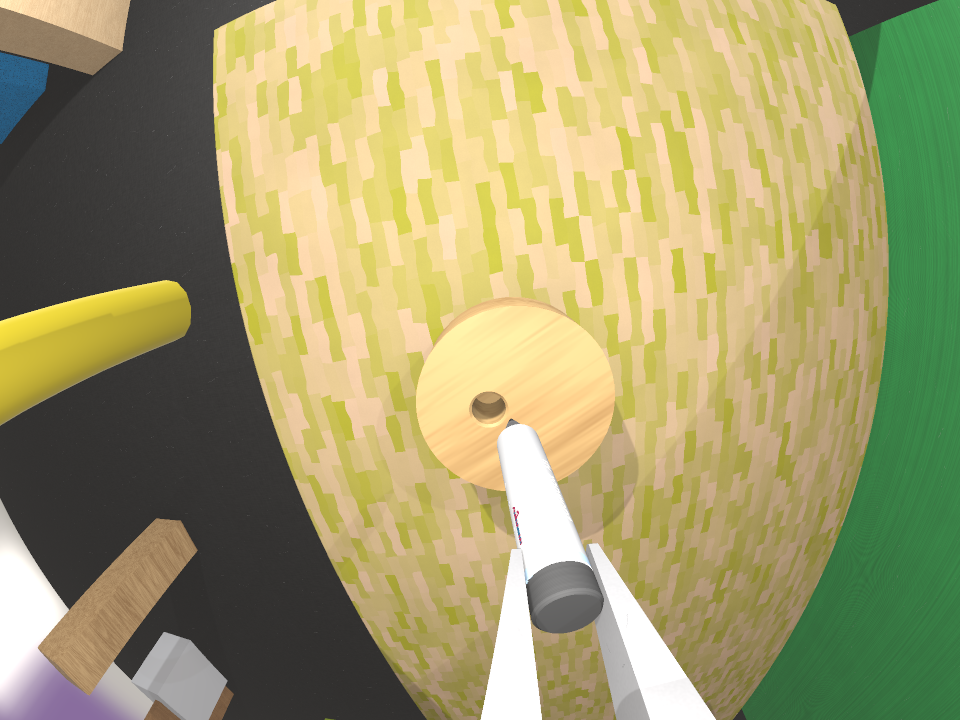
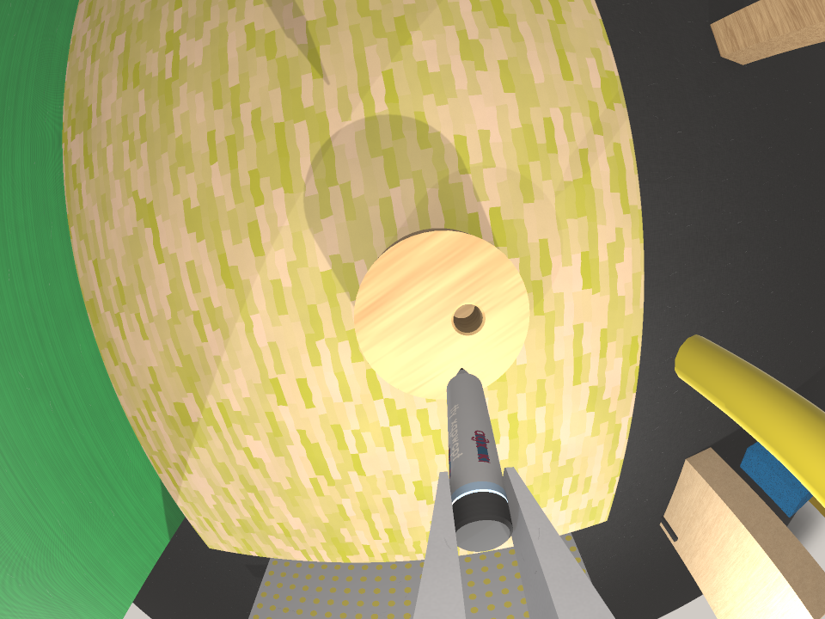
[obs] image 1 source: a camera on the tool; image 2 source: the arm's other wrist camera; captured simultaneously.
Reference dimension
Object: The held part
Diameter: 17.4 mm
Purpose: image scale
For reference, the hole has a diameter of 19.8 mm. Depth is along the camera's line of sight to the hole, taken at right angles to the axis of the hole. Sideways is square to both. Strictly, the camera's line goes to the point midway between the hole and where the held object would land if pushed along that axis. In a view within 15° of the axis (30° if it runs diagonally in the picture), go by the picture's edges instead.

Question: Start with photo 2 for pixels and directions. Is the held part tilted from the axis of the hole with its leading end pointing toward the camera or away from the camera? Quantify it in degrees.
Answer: away, 2°
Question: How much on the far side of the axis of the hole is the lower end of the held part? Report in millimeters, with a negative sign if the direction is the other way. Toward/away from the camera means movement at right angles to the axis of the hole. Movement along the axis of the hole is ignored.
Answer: 9
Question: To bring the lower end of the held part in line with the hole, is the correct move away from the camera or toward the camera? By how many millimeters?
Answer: toward, 9 mm
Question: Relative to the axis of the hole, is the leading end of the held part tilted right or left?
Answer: right
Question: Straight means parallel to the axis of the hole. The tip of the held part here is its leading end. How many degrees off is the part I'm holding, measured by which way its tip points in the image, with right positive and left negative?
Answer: 3°
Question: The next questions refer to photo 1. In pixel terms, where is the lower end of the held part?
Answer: (511, 420)
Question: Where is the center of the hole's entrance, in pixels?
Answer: (488, 409)
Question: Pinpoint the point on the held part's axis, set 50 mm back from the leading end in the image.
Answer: (529, 480)
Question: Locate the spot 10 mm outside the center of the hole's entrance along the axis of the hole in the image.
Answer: (489, 416)
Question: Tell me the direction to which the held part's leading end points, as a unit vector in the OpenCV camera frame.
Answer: [-0.06, -0.28, 0.96]
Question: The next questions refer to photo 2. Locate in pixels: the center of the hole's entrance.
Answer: (468, 319)
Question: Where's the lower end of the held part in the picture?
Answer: (461, 369)
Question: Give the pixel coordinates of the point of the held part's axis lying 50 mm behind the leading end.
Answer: (468, 421)
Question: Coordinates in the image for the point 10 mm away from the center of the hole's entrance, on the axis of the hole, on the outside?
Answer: (470, 324)
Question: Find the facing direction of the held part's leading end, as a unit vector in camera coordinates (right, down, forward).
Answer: [0.07, -0.27, 0.96]
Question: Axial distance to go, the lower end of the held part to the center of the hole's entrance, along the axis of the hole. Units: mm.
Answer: 45 mm
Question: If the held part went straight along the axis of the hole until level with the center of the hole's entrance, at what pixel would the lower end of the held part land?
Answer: (453, 339)
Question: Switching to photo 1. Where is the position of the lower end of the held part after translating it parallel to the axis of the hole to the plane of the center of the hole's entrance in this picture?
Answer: (505, 386)
